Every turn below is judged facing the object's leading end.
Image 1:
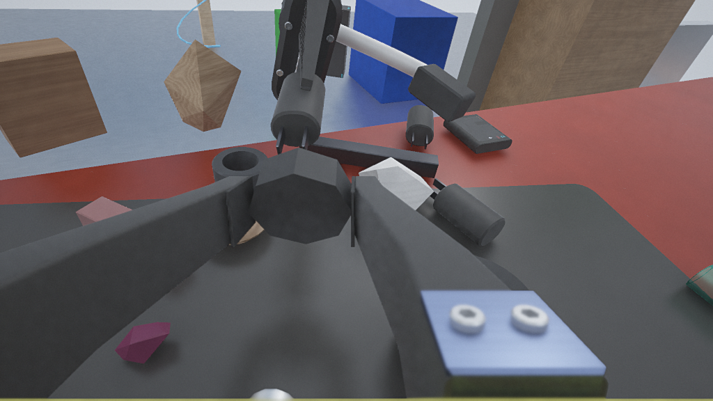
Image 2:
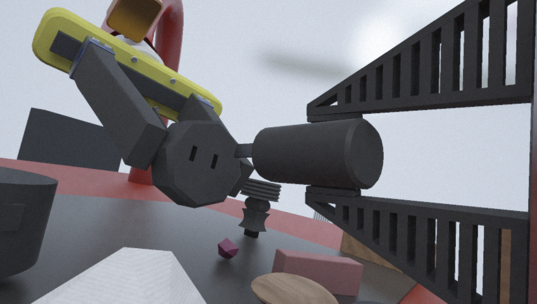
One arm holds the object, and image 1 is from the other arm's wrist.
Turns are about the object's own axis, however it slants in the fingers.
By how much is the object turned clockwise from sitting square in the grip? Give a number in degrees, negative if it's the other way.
-19
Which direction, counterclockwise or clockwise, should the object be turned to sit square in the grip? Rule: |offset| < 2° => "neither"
Clockwise
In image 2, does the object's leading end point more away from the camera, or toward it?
Away
